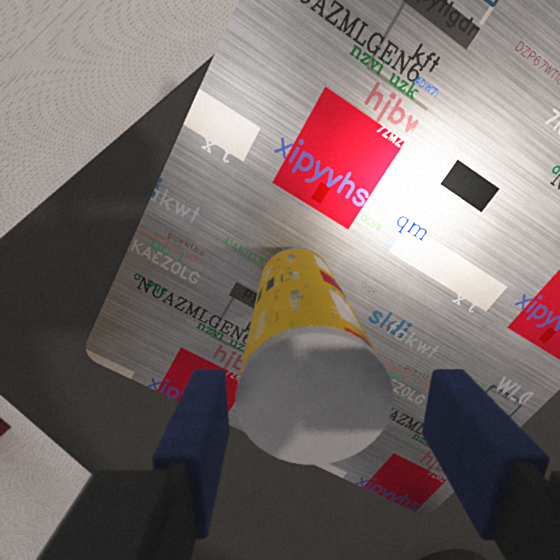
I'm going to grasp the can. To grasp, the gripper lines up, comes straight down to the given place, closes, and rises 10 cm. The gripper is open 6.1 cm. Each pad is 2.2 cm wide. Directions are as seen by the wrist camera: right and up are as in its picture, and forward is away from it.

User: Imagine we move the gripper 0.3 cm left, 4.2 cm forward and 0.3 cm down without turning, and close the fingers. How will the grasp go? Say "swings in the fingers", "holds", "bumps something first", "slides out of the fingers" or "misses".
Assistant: holds

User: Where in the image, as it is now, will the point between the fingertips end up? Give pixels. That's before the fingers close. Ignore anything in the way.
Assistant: [306, 370]

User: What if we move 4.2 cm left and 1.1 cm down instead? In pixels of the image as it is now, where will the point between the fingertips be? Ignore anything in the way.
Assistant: [190, 439]

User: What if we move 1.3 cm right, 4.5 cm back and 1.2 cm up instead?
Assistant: [450, 439]

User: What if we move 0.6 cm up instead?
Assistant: [326, 382]

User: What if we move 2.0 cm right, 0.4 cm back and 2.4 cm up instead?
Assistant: [395, 328]

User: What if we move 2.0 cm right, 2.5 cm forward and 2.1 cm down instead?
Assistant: [367, 429]

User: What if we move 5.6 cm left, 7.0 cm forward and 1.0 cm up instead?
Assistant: [203, 332]
